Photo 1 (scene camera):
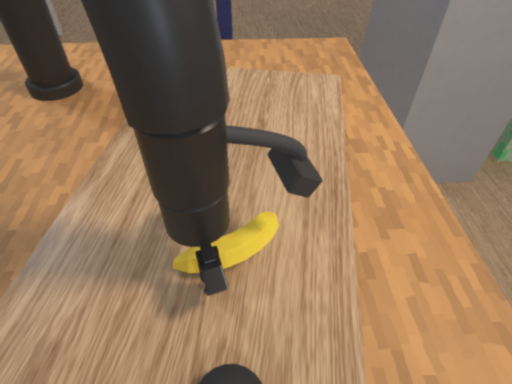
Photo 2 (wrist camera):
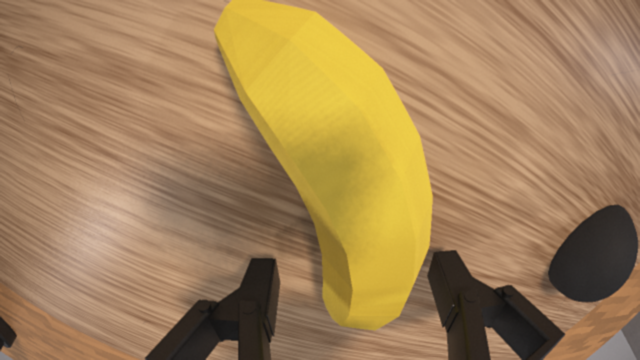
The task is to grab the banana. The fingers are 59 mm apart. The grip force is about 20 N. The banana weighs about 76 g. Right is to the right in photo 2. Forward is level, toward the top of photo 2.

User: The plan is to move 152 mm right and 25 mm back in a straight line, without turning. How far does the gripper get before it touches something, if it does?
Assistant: About 18 mm
